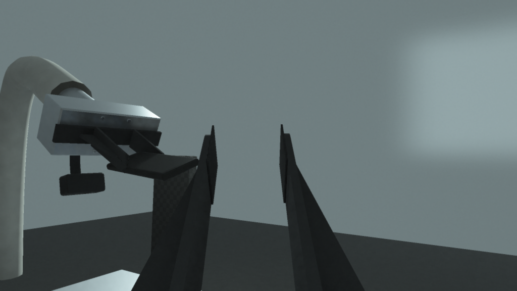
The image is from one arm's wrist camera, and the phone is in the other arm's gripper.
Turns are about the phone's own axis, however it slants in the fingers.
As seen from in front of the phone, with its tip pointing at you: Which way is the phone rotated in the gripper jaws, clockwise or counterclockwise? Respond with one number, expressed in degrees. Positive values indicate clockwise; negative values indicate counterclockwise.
-20.2
